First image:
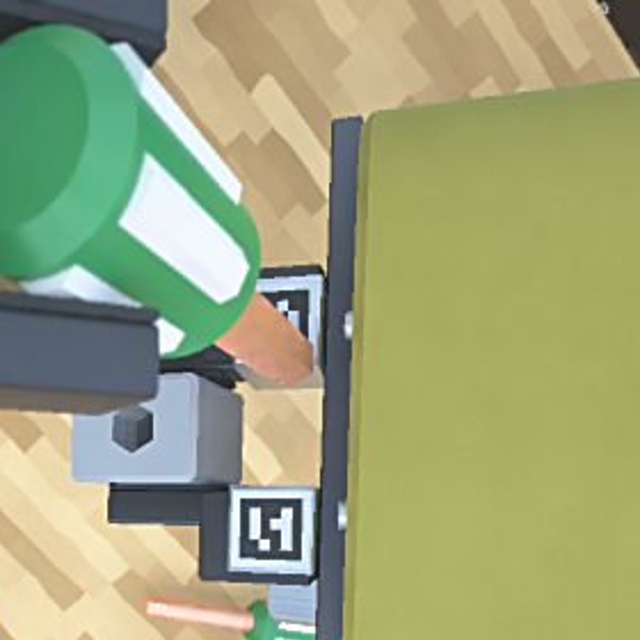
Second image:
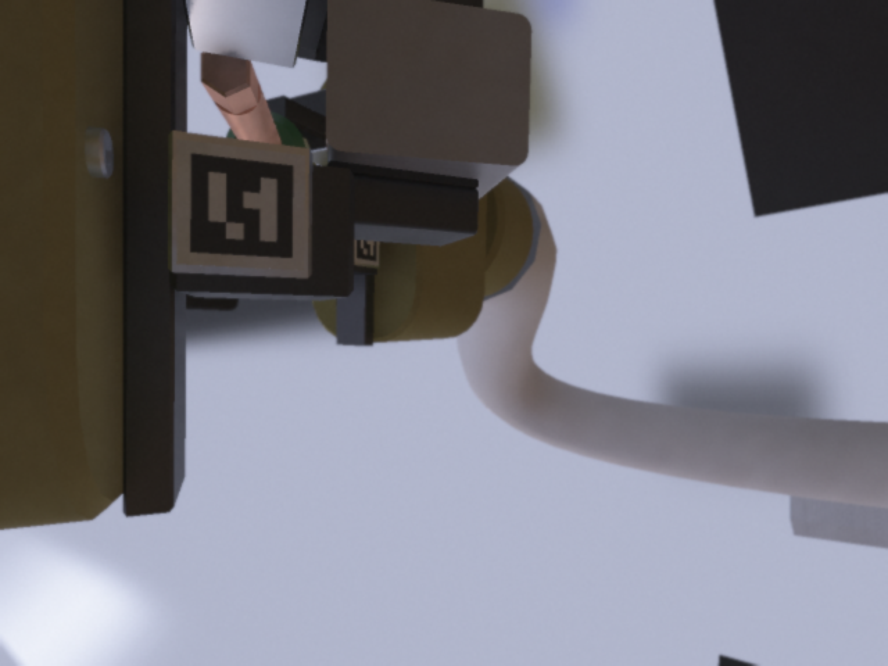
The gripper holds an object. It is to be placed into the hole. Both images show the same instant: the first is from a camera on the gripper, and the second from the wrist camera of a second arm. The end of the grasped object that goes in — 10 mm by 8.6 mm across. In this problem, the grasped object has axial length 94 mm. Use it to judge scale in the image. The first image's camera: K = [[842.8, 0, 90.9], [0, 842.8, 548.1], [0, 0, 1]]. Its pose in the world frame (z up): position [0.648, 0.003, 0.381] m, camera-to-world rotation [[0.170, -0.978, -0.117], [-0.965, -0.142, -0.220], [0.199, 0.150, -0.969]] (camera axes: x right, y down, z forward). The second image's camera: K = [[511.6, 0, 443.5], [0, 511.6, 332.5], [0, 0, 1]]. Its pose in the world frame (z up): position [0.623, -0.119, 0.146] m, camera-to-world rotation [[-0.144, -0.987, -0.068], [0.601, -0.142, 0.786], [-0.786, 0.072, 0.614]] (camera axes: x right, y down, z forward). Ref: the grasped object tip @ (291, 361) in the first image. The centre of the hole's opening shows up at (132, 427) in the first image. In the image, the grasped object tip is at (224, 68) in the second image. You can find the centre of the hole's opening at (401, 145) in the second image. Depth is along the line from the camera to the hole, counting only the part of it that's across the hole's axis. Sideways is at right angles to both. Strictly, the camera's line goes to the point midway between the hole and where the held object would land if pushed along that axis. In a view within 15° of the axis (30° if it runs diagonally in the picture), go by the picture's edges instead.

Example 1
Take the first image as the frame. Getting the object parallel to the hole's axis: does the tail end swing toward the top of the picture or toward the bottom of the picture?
down

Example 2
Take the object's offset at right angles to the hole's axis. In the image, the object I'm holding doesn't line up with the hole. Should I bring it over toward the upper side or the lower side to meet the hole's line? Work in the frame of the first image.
lower

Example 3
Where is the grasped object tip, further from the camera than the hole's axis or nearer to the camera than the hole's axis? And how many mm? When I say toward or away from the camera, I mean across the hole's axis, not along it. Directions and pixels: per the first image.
26.1 mm nearer
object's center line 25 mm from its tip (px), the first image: (249, 328)
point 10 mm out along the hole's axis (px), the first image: (110, 422)
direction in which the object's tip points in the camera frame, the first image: [0.48, 0.02, 0.88]
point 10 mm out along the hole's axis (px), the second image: (395, 160)
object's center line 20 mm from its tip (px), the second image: (244, 107)
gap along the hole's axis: 0.3 mm
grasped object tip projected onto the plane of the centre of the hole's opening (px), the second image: (224, 67)
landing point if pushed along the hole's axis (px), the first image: (291, 361)
